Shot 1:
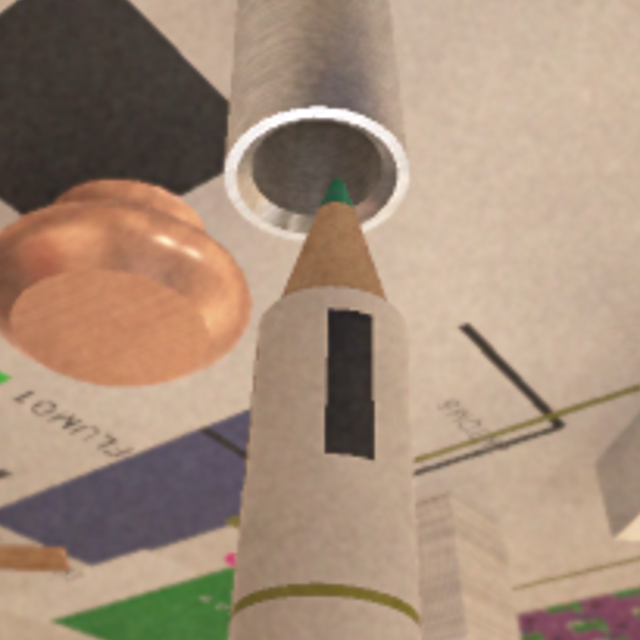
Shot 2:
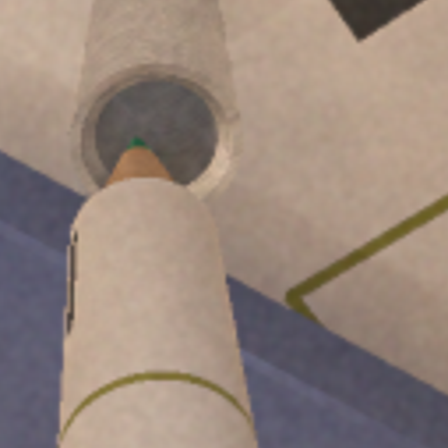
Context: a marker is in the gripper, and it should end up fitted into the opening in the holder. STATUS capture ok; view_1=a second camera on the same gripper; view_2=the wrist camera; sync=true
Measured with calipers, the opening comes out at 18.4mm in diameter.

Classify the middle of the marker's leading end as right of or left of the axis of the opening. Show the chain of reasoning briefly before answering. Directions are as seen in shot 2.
Leading end at (137, 142), opening at (156, 144)
Gap along the axis ≈ 0.2 mm
Pushed straight in, it lands at (137, 142)
Its miss has a component of 19.4 px left
Scale that way ≈ 6.85 px/mm
Offset = 19.4 / 6.85 = 2.8 mm
Answer: Left
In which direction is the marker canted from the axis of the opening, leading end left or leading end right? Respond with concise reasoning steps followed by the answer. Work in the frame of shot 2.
Leading end at (137, 142)
50 mm back along its center line: (152, 376)
If it were straight, that would be at (128, 376)
The difference has a component of 24.1 px right
At about 10.07 px/mm, that's 24.1 / 10.07 = 2.4 mm
Its tail end leans asin(2.4 / 50) = 3° that way, so its leading end points left
Answer: Left
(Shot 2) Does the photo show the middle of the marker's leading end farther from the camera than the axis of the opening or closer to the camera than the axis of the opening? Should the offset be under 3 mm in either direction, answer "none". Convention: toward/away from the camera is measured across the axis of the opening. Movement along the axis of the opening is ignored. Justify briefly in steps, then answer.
Shot 2: leading end at (137, 142), opening at (156, 144)
Shot 1: leading end at (337, 182), opening at (316, 180)
Let g be the gap along the axis, d the offset away from shot 2's camera, and s the offset to the right in shot 2
s ≈ -2.8 mm
In shot 2 it looks -0.2 mm out along the axis: 0.46 g + 0.89 d + 0.02 s = -0.2
In shot 1 it looks 0.4 mm out along the axis: 0.69 g - 0.72 d - 0.04 s = 0.4
Solving: g = 0.2 mm, d = -0.2 mm
Answer: none
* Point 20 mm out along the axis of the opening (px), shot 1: (319, 291)
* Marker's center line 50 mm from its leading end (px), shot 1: (327, 520)
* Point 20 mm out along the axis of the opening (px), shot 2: (156, 217)
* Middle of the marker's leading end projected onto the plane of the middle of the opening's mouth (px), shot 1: (337, 181)
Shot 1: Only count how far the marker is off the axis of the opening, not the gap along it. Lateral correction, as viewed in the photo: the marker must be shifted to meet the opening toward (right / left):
Left
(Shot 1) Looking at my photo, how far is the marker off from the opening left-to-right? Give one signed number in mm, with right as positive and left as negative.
+2.8 mm
